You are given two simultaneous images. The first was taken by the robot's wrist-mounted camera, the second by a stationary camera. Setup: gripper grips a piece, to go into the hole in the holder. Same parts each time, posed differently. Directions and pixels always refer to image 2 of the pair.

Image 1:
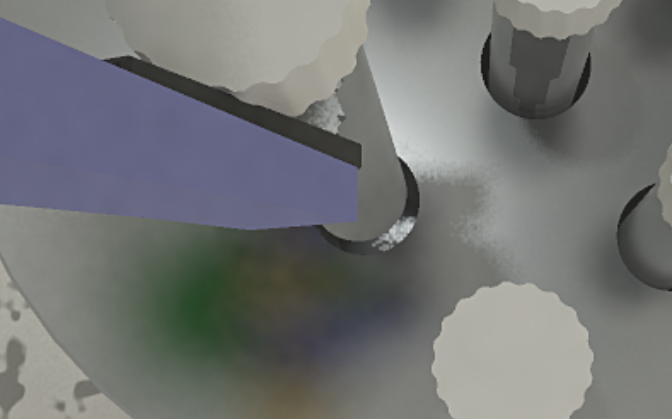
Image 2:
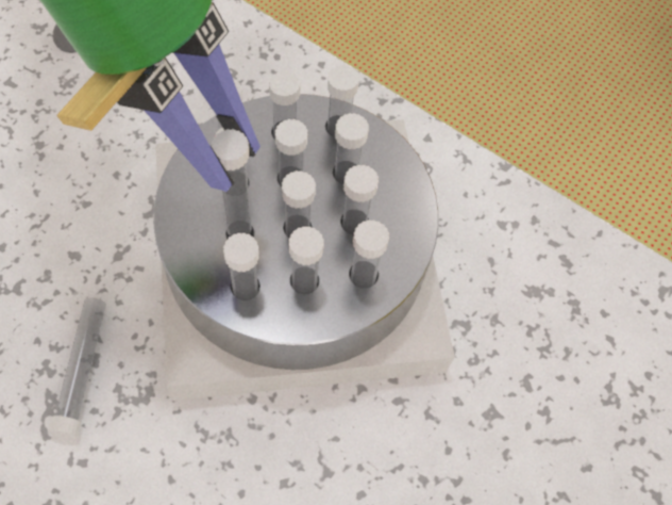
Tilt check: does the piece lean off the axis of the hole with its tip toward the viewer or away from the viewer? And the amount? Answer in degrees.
0°

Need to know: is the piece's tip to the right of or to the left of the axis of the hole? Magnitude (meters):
Left, 0.0003 m
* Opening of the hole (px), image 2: [240, 233]

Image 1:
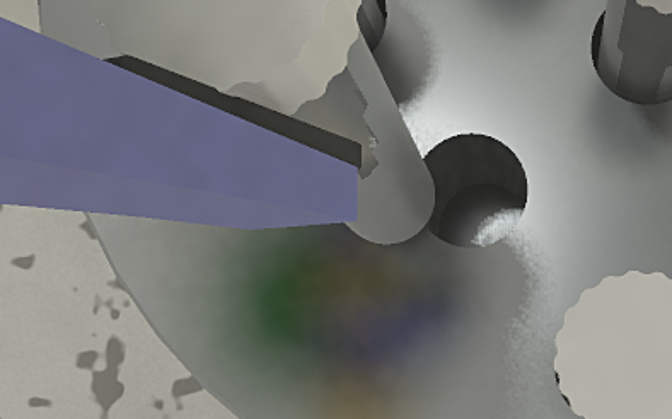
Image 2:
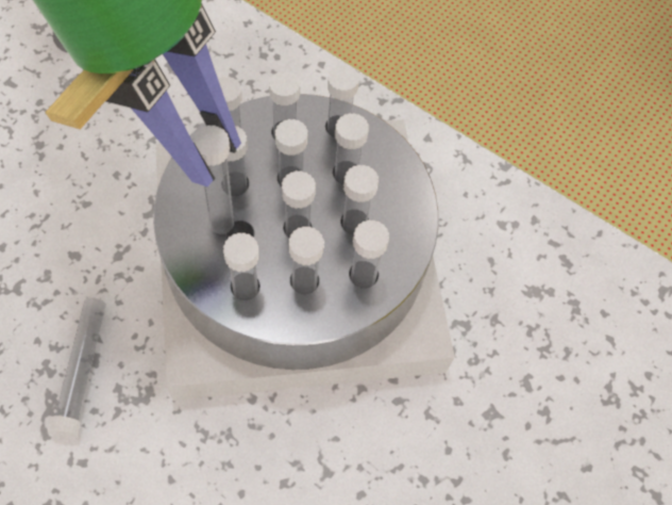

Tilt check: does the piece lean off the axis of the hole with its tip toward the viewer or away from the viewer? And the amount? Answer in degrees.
0°

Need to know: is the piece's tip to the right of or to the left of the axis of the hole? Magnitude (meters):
Left, 0.0099 m
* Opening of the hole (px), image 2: [240, 233]

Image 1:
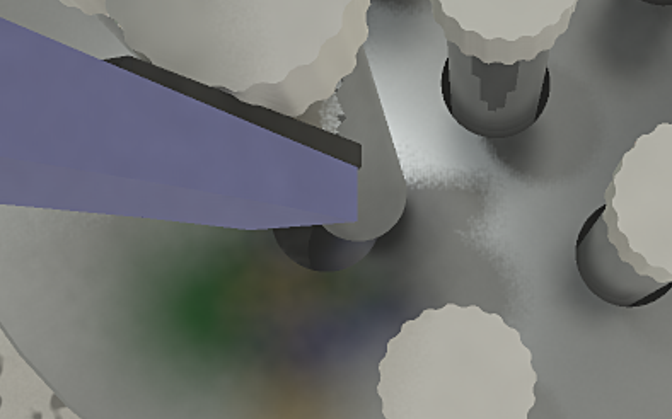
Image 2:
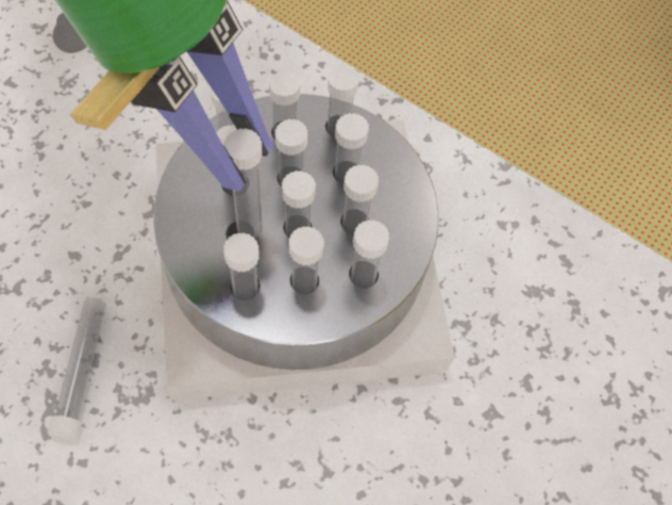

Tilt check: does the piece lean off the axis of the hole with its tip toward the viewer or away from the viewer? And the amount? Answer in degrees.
0°

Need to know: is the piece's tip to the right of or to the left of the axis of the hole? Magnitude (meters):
Right, 0.0059 m
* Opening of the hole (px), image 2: [240, 233]

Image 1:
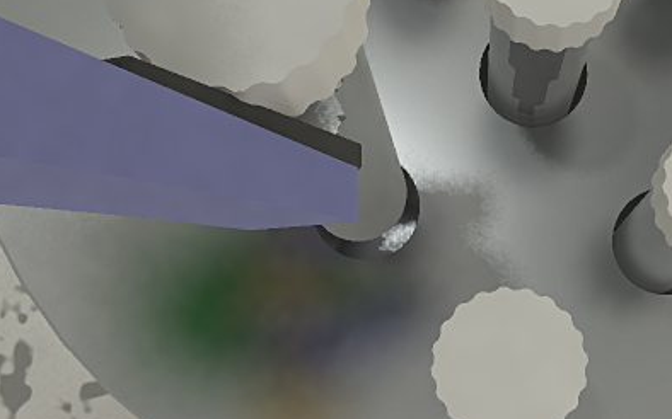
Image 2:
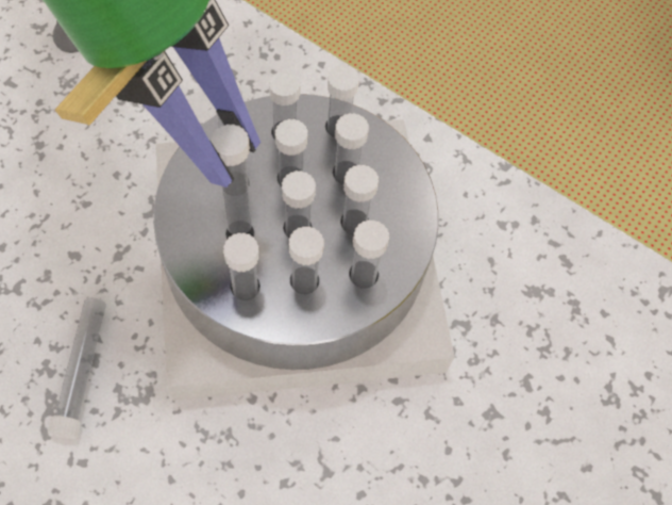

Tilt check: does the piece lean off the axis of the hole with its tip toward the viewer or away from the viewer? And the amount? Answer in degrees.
0°

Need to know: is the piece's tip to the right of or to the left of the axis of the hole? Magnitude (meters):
0.0000 m
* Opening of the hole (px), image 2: [240, 233]

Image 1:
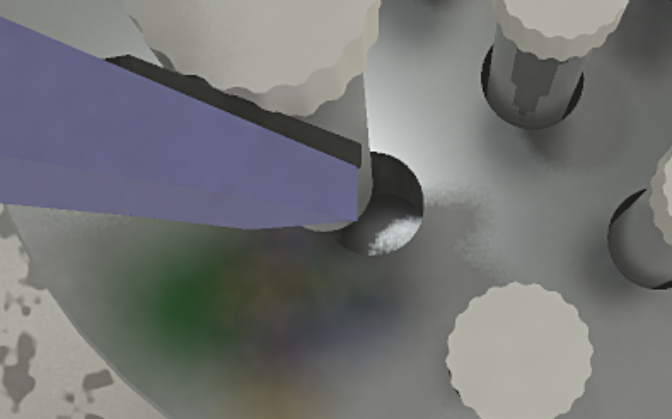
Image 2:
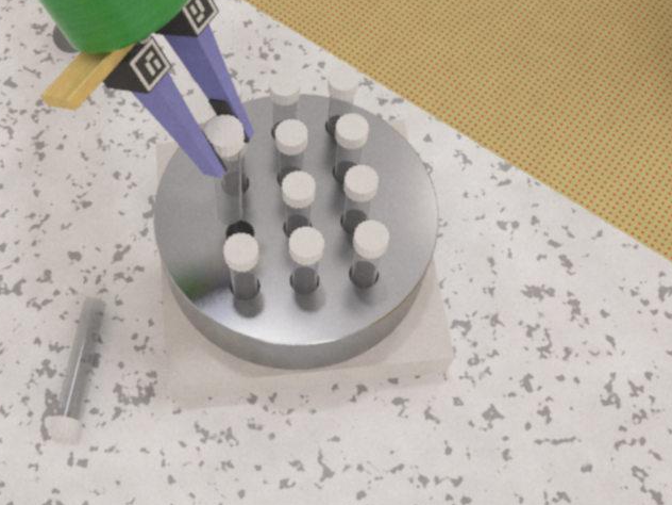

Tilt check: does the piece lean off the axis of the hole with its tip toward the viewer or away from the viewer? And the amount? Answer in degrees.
Away, 2°

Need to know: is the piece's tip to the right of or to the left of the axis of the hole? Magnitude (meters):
Left, 0.0046 m
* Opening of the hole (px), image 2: [240, 233]
